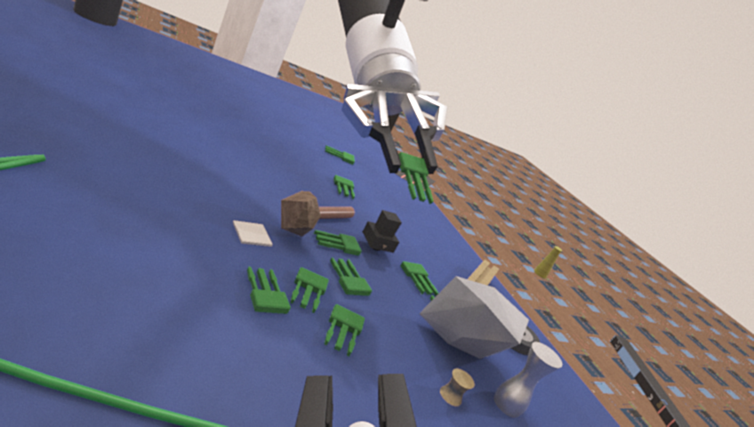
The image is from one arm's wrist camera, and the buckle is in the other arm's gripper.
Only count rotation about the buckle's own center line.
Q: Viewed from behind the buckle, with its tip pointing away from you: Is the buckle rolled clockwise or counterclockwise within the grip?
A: Counterclockwise
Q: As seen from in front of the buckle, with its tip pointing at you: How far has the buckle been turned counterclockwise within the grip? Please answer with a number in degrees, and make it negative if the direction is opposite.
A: -18
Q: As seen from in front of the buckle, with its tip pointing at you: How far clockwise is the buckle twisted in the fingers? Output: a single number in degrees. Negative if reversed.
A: 18
